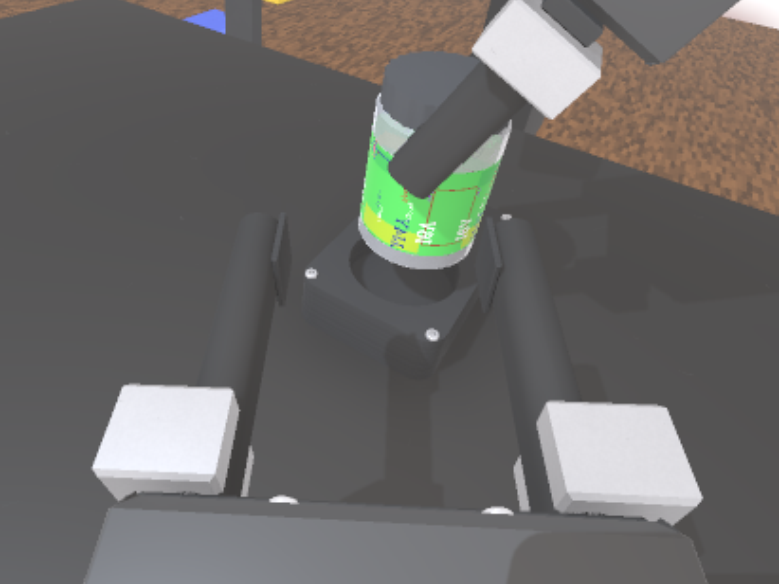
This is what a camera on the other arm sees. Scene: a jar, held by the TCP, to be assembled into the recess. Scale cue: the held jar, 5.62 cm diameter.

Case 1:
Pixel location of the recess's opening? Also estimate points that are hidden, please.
[404, 264]
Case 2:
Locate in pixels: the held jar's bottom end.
[414, 232]
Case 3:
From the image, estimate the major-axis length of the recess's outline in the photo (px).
113 px
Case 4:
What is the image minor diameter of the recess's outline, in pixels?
73 px
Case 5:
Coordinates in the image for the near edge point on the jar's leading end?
[406, 267]
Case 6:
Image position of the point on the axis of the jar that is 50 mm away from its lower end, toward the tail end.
[435, 145]
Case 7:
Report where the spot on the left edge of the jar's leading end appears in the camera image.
[363, 220]
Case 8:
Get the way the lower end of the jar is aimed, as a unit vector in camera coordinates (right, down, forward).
[-0.09, 0.74, 0.66]
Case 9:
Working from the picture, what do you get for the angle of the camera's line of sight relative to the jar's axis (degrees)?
50.6°
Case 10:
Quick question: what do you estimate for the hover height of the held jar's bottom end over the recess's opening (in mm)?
23 mm
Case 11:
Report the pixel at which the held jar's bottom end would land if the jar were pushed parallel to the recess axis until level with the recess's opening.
[406, 265]
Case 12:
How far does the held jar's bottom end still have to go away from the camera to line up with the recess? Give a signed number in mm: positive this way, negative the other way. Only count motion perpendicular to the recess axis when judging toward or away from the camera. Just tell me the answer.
0
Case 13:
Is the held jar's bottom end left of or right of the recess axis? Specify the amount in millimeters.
right, 1 mm
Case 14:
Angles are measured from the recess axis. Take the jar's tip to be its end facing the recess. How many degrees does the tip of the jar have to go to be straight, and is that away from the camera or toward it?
1.9°, toward the camera
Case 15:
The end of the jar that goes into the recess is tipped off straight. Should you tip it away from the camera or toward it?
toward
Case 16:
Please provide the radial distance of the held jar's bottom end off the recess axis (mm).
1 mm
